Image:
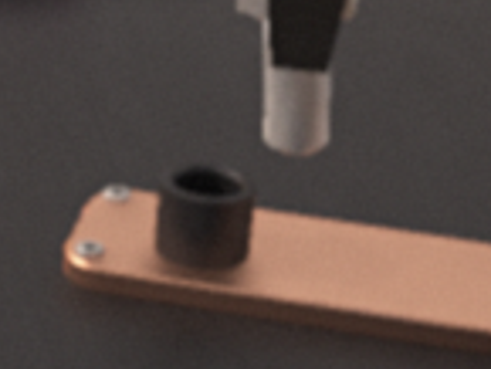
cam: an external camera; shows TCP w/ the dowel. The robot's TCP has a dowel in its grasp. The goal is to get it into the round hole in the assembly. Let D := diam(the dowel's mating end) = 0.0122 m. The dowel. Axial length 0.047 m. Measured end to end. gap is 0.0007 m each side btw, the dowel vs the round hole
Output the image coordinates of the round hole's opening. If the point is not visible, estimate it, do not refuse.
(208, 181)
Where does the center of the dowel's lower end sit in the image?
(296, 143)
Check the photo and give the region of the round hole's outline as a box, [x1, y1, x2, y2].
[174, 167, 242, 195]
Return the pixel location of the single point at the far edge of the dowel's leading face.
(296, 132)
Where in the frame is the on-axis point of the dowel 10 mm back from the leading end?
(297, 96)
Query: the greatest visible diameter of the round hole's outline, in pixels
69 px
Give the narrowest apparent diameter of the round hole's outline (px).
28 px
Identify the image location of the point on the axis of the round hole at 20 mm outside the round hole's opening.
(217, 87)
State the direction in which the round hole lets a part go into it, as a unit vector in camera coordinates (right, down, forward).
[-0.06, 0.92, 0.38]
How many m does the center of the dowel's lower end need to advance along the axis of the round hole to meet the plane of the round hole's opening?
0.0107 m
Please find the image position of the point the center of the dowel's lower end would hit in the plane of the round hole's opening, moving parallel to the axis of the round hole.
(290, 193)
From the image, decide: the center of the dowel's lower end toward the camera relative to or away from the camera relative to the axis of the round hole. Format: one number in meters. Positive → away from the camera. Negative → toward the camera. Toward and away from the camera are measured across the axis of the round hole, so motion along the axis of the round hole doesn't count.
-0.0015
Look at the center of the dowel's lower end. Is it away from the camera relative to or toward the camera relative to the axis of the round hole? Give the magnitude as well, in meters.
toward, 0.0015 m
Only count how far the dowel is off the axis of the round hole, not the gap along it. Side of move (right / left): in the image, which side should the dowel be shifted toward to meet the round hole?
Left
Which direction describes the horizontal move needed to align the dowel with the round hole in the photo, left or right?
Left
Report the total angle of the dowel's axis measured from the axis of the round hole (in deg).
5.9°
